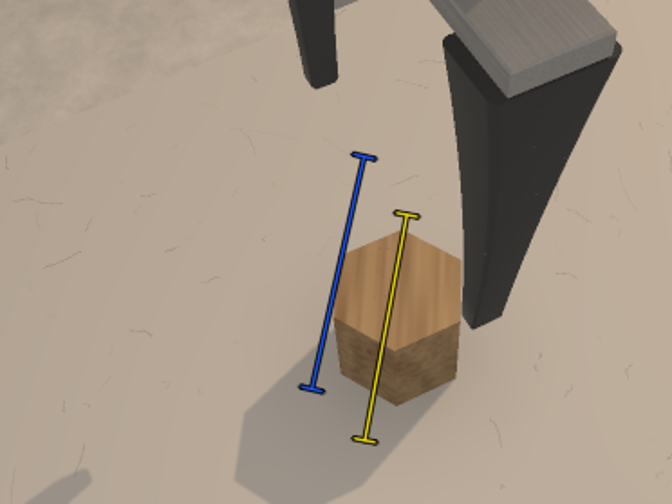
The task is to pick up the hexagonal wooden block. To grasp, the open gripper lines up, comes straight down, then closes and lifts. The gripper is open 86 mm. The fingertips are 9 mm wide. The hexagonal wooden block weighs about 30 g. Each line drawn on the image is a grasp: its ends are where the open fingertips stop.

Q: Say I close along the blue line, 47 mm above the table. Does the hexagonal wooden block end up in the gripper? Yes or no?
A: No
